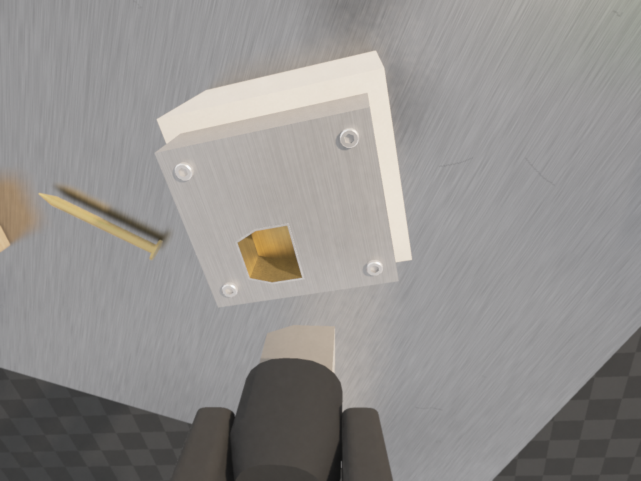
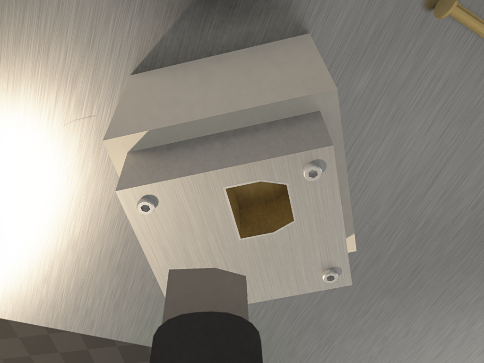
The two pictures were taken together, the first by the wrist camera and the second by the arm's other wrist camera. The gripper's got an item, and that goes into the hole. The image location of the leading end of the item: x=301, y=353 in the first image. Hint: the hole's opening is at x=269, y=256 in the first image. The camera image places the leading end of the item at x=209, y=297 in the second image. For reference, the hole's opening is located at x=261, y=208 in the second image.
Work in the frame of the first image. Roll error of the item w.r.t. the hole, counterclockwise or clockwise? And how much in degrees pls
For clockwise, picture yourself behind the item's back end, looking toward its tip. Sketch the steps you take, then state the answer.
Across its tip, its midline runs from x=269, y=352 to x=334, y=355
Matched to the hole, that would run from x=270, y=357 to x=334, y=349
So it's rolled about 12° clockwise
So: 12° clockwise
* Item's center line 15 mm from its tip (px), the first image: x=292, y=416
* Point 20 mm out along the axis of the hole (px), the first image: x=253, y=303
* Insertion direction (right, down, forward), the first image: [0.07, -0.48, 0.88]
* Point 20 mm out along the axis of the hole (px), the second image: x=268, y=269
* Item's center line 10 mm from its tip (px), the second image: x=208, y=344
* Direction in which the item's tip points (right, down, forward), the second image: [-0.04, -0.57, 0.82]
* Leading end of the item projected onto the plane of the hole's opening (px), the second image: x=212, y=196
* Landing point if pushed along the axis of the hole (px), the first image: x=313, y=271
